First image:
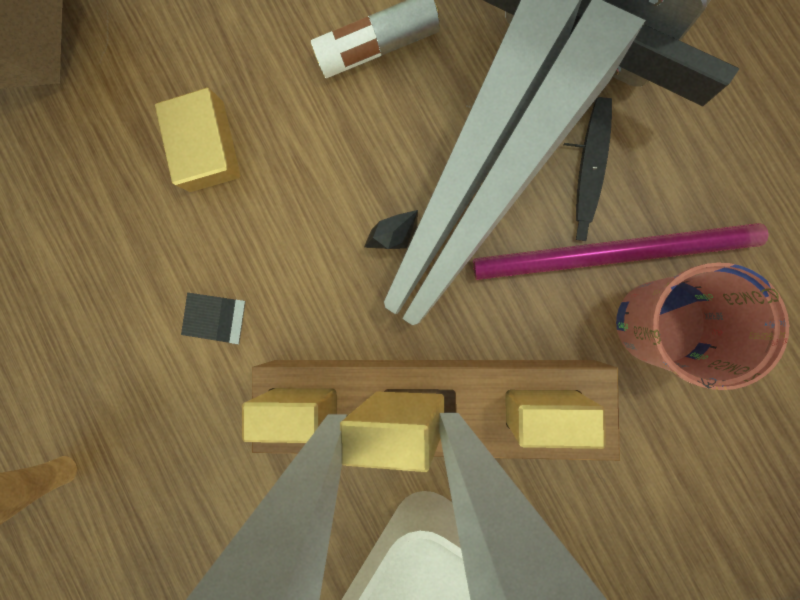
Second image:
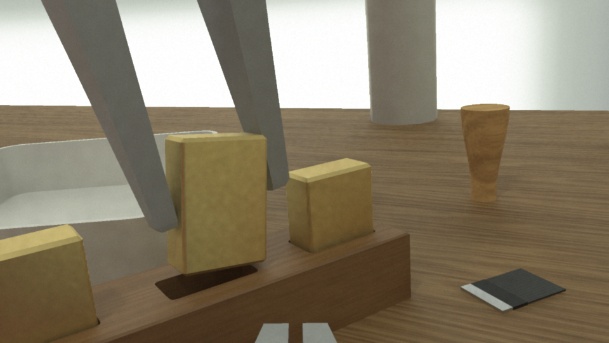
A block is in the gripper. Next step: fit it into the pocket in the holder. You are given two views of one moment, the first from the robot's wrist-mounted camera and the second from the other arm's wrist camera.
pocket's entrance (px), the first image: [419, 408]
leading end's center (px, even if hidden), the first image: [409, 409]
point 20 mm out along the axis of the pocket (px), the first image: [416, 423]
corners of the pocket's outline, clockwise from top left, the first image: [383, 388], [456, 389], [456, 428], [383, 427]
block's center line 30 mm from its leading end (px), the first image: [387, 440]
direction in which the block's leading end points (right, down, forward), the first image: [0.22, -0.03, 0.97]
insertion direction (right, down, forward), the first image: [0.10, 0.03, 1.00]
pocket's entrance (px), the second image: [207, 276]
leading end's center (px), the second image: [217, 263]
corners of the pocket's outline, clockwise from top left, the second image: [153, 282], [237, 256], [260, 271], [171, 301]
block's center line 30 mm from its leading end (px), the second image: [216, 154]
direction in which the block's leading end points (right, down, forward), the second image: [-0.01, 0.99, 0.14]
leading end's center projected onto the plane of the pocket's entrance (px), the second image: [218, 273]
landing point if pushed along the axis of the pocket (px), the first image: [409, 407]
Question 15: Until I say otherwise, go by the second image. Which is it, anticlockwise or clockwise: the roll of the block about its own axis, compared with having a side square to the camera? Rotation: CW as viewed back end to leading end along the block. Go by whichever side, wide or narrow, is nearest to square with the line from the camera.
anticlockwise
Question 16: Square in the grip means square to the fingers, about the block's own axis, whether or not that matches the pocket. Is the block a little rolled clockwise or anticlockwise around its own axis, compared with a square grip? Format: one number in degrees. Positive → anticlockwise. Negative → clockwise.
1
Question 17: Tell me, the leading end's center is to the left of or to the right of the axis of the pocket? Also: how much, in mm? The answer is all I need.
right, 3.3 mm
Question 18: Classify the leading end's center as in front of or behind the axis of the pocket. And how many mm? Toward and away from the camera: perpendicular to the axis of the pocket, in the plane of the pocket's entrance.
behind, 1.2 mm
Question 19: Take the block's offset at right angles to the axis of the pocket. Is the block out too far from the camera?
Yes
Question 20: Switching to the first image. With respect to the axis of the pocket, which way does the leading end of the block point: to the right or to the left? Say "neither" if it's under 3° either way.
right
